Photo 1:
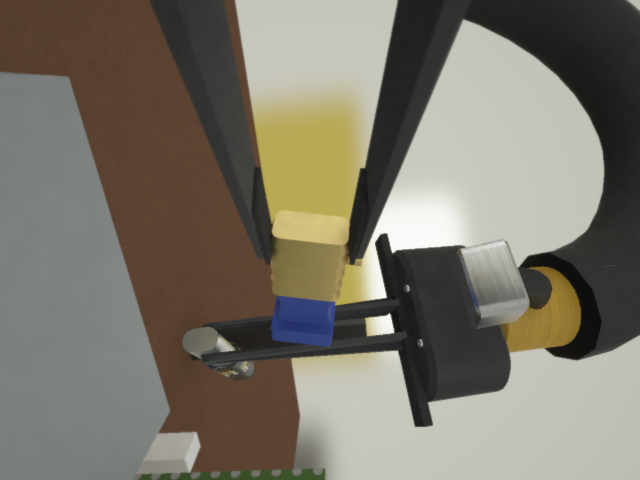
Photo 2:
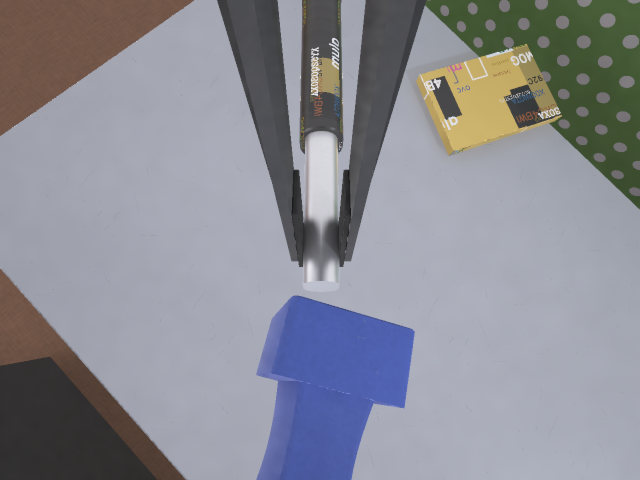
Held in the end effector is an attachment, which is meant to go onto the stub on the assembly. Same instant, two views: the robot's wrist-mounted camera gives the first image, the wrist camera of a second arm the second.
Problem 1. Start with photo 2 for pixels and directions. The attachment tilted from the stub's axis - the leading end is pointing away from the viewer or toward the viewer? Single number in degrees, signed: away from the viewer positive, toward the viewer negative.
4.8
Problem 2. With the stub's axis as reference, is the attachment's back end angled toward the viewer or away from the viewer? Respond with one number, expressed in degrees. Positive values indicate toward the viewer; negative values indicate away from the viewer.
4.8
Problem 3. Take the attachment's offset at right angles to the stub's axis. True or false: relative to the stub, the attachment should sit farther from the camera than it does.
True
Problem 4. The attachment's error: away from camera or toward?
Toward the camera.
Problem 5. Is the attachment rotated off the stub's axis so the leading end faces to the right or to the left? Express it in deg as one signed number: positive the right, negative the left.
13.0
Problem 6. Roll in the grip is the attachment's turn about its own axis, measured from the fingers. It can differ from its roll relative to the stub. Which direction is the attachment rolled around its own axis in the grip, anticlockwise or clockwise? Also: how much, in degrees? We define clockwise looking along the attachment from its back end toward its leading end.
Clockwise, 6.1°
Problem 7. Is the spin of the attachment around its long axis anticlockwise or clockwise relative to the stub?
Clockwise
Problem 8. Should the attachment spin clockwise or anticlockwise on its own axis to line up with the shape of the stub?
Anticlockwise
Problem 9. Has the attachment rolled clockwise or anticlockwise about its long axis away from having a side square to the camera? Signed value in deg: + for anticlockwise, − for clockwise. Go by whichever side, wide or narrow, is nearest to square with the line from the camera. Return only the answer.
-13.8
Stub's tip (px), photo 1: (200, 339)
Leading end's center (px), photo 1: (303, 322)
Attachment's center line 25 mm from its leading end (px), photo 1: (305, 298)
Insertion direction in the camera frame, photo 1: [-0.02, 0.42, 0.91]
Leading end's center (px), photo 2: (334, 323)
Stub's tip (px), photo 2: (321, 286)
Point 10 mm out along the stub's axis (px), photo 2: (321, 314)
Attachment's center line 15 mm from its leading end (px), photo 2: (317, 399)
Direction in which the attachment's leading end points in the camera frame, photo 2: [0.23, -0.90, 0.38]
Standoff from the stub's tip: 19.7 mm
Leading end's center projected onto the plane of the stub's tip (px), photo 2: (333, 234)
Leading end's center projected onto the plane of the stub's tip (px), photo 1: (304, 330)
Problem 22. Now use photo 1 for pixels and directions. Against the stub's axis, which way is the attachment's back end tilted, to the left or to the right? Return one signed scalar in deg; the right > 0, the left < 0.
2.7
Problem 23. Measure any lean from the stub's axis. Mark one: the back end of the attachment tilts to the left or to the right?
right
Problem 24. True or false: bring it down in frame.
True
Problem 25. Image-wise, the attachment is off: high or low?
High
